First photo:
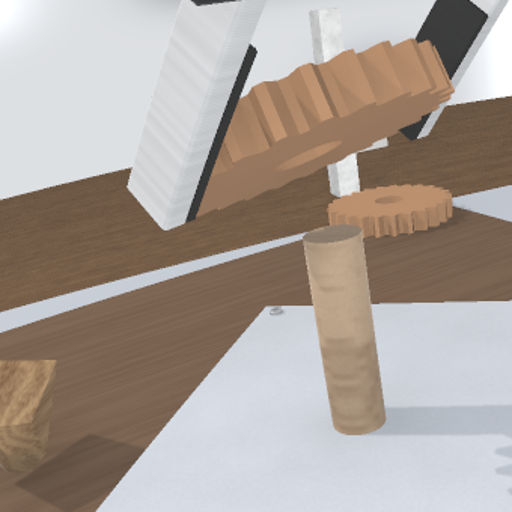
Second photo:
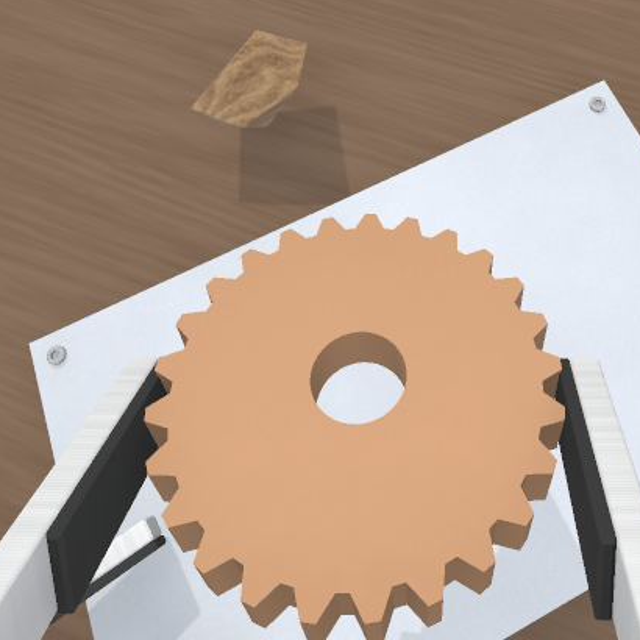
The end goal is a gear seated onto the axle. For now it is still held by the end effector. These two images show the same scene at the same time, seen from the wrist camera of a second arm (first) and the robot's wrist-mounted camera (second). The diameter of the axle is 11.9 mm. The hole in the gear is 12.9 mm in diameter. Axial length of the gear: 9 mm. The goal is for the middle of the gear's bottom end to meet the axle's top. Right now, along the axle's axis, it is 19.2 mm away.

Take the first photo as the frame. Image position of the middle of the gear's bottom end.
(307, 156)
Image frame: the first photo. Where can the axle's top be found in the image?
(332, 233)
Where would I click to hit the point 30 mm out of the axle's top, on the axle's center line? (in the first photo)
(312, 84)
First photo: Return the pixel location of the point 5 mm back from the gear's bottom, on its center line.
(296, 130)
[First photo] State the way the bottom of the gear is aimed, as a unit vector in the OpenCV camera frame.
[0.40, 0.91, 0.10]
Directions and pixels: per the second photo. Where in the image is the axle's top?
(456, 347)
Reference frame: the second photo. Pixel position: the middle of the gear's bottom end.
(361, 405)
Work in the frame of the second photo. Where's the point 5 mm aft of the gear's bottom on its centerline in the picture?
(360, 388)
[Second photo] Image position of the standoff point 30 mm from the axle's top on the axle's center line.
(458, 324)
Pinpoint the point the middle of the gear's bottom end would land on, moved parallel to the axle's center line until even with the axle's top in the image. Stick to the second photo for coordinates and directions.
(374, 408)
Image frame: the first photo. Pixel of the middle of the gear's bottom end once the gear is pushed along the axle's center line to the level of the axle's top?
(322, 261)
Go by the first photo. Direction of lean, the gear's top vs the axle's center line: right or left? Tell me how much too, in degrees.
left, 15.6 degrees
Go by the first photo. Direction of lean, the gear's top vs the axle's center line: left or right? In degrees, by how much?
left, 15.6 degrees
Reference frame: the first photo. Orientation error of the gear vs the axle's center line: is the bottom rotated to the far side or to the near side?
near side
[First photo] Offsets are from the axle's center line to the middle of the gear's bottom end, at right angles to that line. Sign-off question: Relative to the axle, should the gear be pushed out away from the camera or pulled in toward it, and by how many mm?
Out away from the camera, 16 mm
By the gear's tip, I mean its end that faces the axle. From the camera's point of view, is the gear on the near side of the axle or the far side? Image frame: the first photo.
The near side.
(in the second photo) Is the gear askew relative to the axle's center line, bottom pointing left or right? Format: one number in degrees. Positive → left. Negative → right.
1.7
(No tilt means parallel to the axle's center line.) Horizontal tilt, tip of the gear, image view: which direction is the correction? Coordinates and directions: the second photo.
Right
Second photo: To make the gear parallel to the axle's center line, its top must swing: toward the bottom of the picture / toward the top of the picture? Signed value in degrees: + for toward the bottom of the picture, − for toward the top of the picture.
23.8
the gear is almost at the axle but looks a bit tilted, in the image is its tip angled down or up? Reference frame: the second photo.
its tip is angled down.
